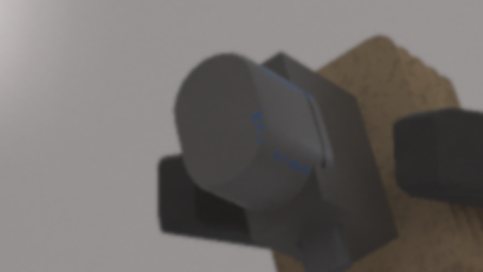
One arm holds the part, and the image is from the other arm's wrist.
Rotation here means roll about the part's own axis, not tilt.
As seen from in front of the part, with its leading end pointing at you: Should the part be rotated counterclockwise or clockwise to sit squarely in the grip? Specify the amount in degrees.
Clockwise, 22°
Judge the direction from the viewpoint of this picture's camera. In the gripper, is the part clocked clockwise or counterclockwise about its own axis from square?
Counterclockwise
